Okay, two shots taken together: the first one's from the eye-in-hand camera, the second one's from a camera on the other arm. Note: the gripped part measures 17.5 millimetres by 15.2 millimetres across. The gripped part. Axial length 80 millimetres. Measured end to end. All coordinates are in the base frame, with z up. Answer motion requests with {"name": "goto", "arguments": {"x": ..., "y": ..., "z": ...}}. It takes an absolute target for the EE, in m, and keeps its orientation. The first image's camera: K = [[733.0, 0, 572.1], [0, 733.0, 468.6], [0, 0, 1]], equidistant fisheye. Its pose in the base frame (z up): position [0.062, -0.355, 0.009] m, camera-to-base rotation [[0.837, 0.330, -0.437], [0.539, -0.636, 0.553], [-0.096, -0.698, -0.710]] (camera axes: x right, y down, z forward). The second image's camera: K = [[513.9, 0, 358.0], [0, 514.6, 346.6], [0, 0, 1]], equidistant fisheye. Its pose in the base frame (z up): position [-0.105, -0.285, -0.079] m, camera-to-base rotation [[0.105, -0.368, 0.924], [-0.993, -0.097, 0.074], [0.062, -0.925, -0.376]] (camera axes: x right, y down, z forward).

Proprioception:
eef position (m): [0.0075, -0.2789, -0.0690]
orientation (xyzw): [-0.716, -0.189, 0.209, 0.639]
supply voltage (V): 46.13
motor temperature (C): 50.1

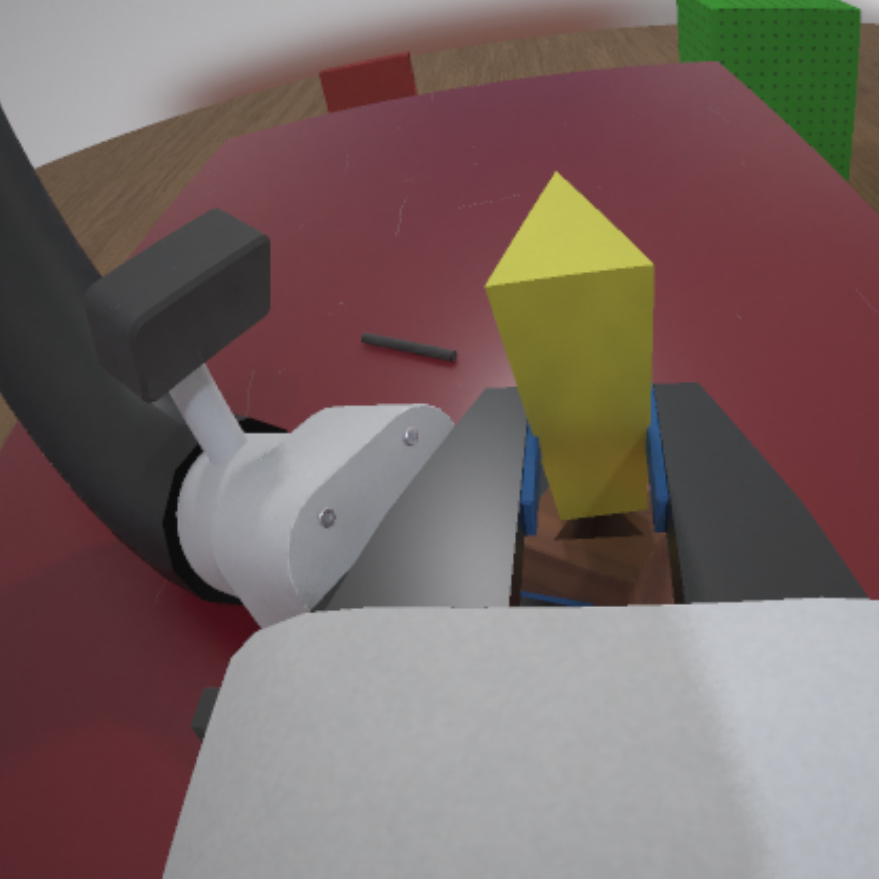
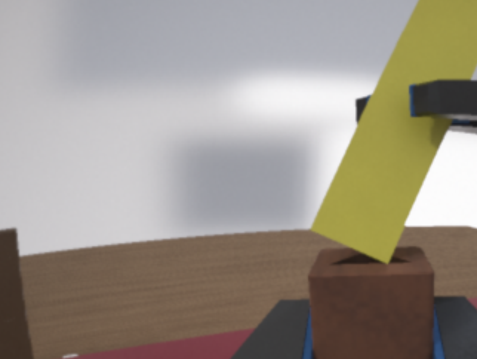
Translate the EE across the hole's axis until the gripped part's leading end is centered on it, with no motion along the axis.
{"name": "goto", "arguments": {"x": 0.0094, "y": -0.2835, "z": -0.0686}}
